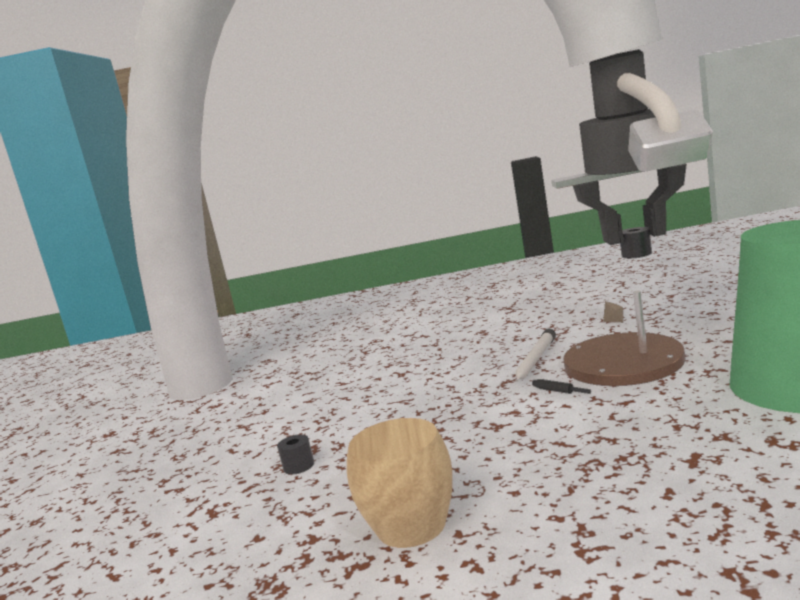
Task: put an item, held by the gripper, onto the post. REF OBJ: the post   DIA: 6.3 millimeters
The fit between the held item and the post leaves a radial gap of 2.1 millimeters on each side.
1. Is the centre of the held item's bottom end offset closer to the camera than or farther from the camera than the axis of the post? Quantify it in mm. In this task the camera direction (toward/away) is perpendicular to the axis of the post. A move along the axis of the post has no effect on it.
Hard to tell from this view: probably between 1.0 mm closer and 12.0 mm farther. A closer look or another angle would help.

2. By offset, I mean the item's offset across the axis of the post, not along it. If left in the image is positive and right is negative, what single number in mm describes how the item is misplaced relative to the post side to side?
-3.2 mm

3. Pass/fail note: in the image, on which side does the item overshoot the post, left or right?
Right
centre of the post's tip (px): [636, 291]
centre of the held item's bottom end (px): [636, 255]
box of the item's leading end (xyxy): [621, 251, 652, 258]
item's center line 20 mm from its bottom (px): [634, 231]
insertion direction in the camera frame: [0.19, 0.95, 0.25]
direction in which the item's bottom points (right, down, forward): [0.19, 0.96, 0.22]

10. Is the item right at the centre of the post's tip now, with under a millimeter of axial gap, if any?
no
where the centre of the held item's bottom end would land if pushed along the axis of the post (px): [640, 288]
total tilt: 2 degrees
